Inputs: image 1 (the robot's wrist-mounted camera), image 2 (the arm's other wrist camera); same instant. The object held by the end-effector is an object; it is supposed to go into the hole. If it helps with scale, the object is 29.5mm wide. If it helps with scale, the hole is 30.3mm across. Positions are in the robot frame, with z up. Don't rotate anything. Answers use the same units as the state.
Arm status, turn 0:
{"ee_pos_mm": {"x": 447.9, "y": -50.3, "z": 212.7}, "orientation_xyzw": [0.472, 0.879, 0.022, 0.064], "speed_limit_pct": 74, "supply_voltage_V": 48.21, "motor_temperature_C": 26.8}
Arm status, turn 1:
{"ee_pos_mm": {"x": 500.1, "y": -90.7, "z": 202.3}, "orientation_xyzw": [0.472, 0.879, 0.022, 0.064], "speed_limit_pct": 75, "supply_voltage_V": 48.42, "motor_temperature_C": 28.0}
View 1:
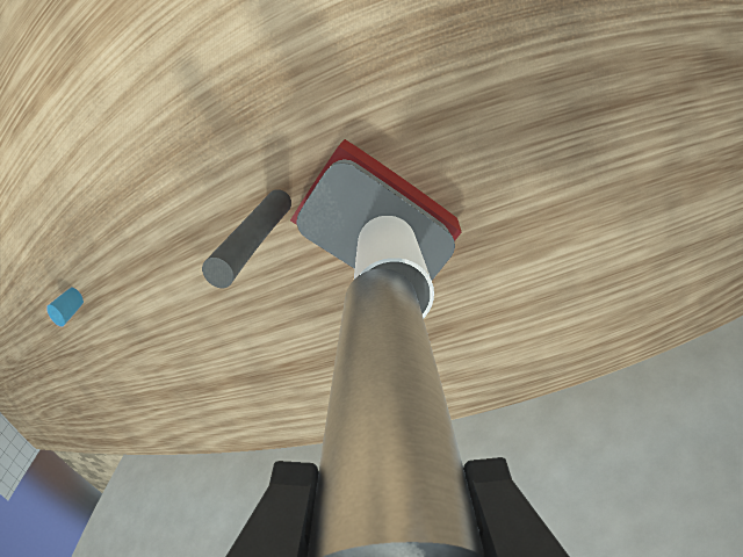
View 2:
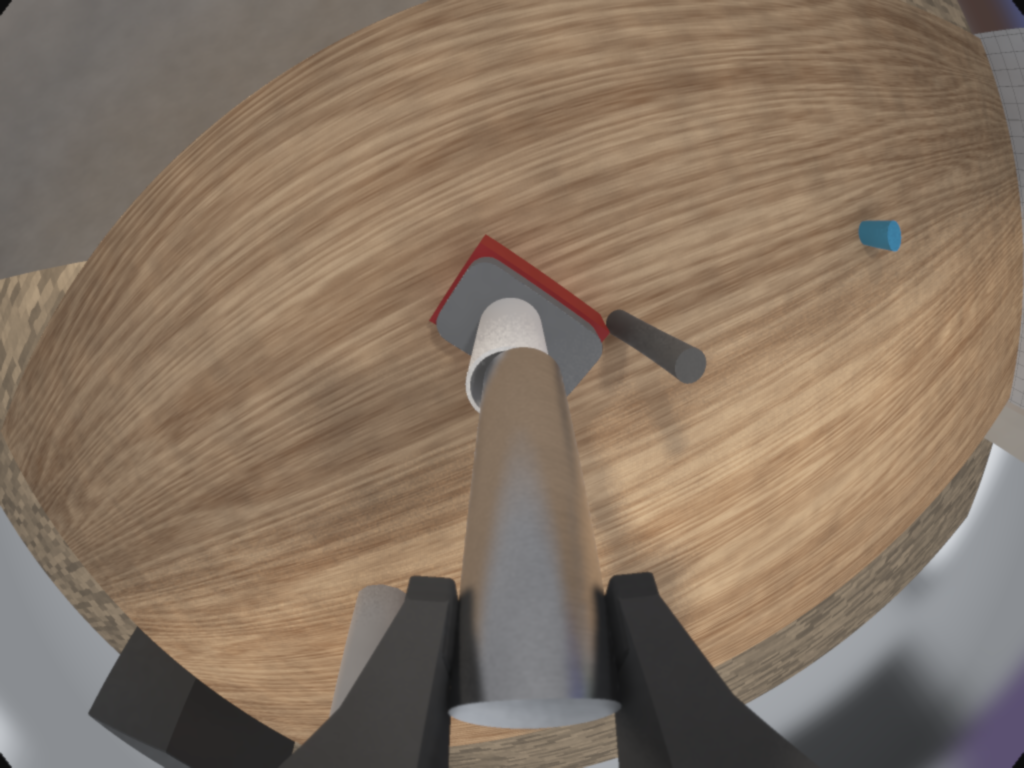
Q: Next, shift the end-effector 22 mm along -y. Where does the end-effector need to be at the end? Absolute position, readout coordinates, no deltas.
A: {"x": 500.1, "y": -112.7, "z": 202.3}

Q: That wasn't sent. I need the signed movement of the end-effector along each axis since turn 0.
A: {"x": 52.2, "y": -40.4, "z": -10.4}

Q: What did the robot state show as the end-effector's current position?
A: {"x": 500.1, "y": -90.7, "z": 202.3}
